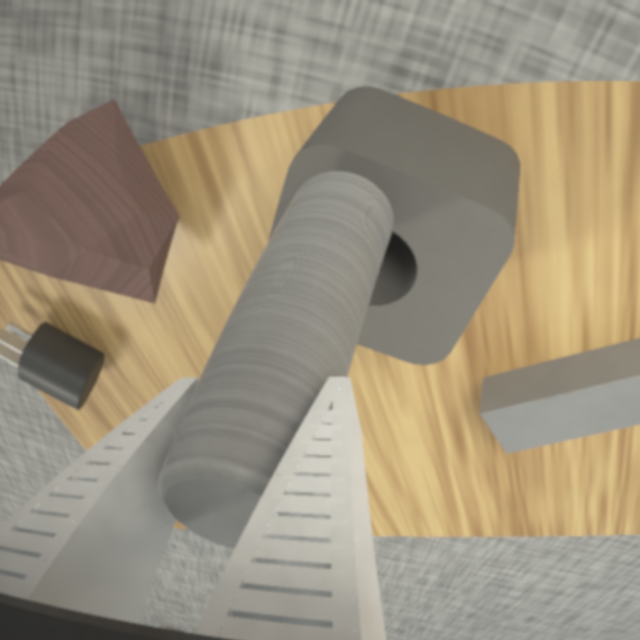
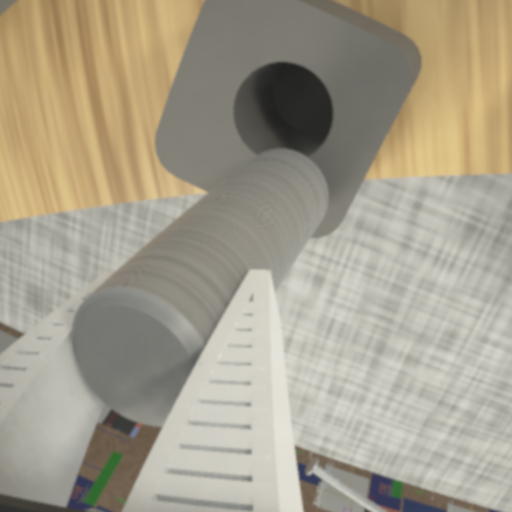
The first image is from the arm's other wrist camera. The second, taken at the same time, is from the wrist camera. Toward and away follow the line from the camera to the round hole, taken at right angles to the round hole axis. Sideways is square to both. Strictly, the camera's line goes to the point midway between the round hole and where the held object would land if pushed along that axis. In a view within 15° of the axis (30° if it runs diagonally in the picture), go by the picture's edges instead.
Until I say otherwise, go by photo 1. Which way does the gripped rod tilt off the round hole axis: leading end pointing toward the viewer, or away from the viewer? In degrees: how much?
0°
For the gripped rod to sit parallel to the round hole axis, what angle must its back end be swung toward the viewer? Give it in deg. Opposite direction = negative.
0
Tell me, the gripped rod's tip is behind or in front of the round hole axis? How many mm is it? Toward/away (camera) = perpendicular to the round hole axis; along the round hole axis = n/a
In front, 18.7 mm
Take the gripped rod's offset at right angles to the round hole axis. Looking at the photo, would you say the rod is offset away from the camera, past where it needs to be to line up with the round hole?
No
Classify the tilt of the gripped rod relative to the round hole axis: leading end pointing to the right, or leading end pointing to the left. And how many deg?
Left, 1°
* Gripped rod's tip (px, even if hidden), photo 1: [343, 213]
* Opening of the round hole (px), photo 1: [366, 265]
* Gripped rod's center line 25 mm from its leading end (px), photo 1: [318, 271]
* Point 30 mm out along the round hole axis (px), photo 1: [340, 336]
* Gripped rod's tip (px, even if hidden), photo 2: [284, 192]
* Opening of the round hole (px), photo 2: [282, 113]
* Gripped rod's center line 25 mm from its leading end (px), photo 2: [256, 223]
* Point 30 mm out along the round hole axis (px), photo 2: [247, 137]
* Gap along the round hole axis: 6.8 mm
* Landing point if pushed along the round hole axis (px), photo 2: [290, 185]
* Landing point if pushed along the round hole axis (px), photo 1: [350, 200]
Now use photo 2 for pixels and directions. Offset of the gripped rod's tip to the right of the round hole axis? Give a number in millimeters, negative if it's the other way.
+0.5
